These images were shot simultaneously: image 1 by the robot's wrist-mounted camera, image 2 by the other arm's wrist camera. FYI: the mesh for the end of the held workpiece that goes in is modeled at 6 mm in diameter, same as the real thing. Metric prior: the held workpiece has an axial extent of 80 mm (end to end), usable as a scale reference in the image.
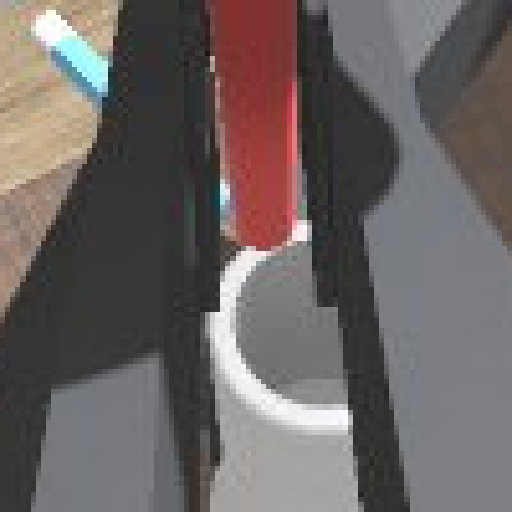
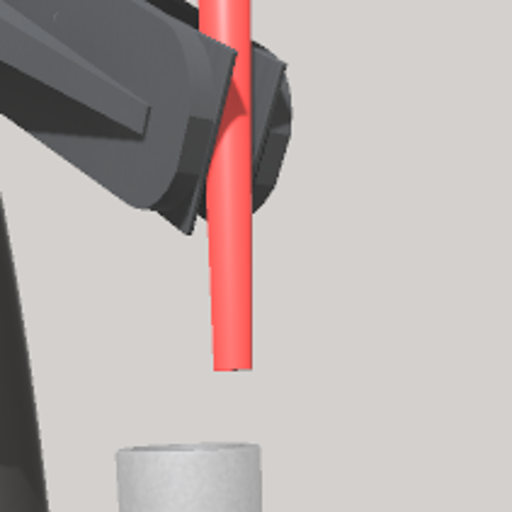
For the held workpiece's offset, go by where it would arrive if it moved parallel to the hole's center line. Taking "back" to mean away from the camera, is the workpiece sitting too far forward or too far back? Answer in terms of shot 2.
too far forward

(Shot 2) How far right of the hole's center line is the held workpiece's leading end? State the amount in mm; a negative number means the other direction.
6.0

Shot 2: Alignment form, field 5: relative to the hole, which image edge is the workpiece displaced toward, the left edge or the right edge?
Right edge
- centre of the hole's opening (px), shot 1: [324, 320]
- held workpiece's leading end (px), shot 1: [264, 222]
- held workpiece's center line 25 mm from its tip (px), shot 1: [254, 41]
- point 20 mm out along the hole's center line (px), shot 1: [325, 198]
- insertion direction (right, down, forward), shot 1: [0.04, 0.61, 0.79]
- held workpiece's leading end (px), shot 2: [232, 370]
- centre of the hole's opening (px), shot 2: [188, 447]
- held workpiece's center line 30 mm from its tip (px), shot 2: [226, 98]
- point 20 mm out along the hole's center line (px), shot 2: [182, 280]
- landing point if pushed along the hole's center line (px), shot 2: [234, 445]
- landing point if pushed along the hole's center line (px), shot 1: [267, 276]

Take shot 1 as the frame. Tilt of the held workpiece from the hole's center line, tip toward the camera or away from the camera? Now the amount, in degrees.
0 degrees
